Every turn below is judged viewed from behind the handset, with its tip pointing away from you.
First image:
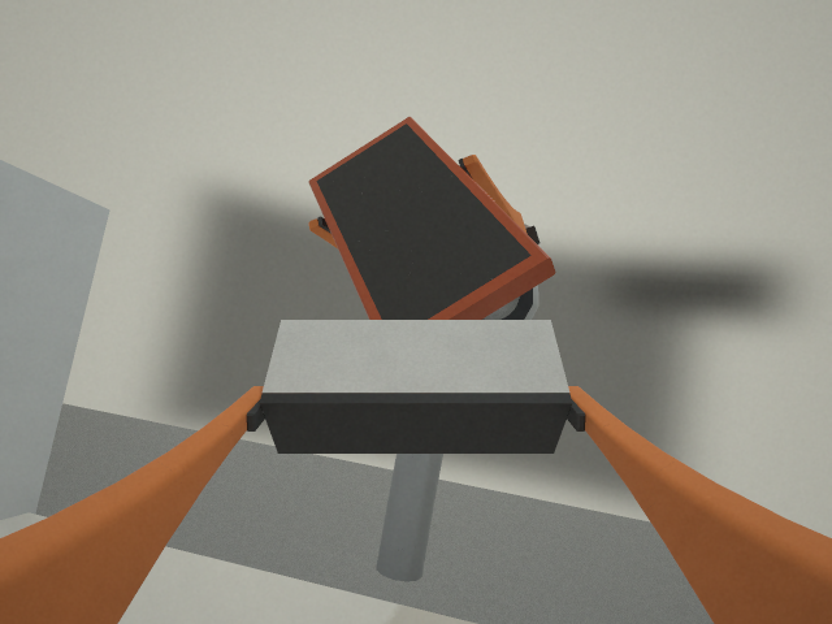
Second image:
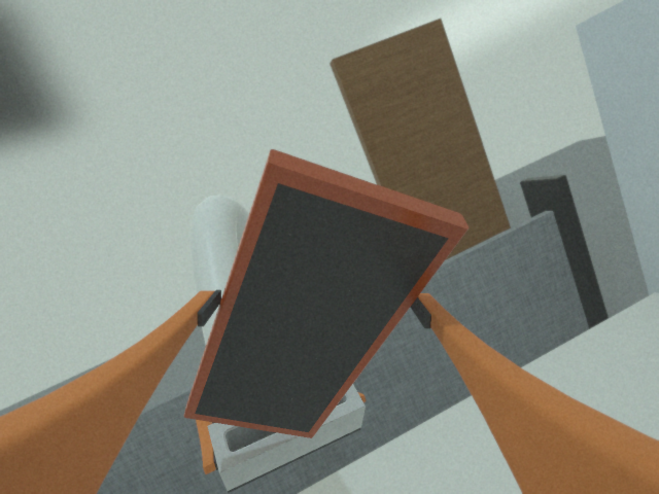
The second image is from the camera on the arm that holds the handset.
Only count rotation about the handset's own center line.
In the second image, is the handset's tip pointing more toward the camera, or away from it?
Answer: away
